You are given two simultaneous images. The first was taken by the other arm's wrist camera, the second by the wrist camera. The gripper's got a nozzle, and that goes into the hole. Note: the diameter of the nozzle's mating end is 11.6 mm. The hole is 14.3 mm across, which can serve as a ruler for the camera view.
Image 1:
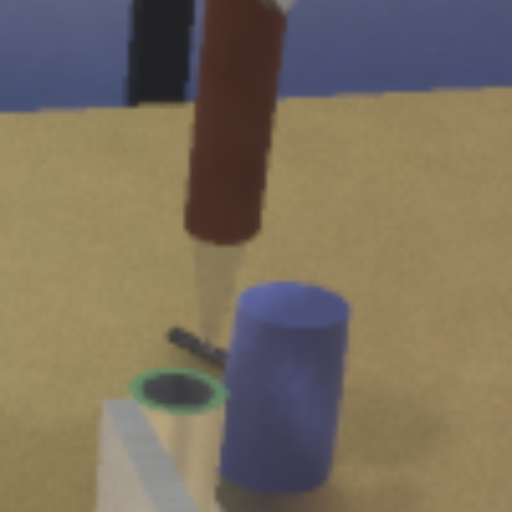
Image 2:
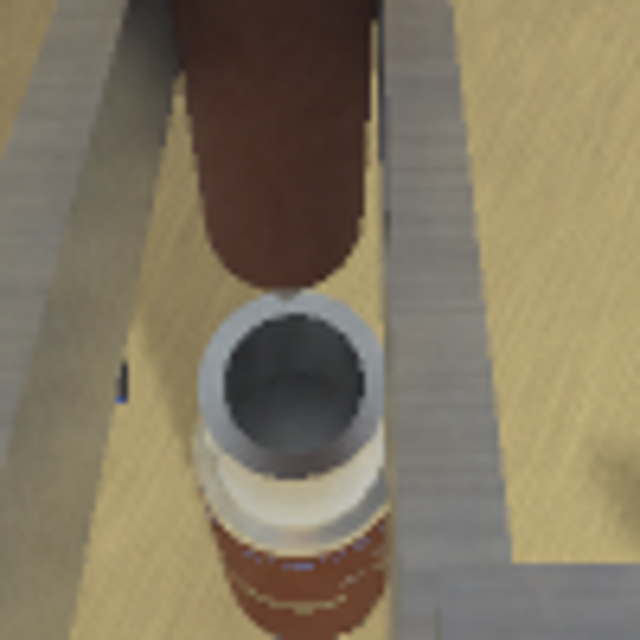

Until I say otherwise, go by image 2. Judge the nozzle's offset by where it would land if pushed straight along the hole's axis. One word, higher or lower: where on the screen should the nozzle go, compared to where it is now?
lower
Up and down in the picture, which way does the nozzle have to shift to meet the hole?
Down
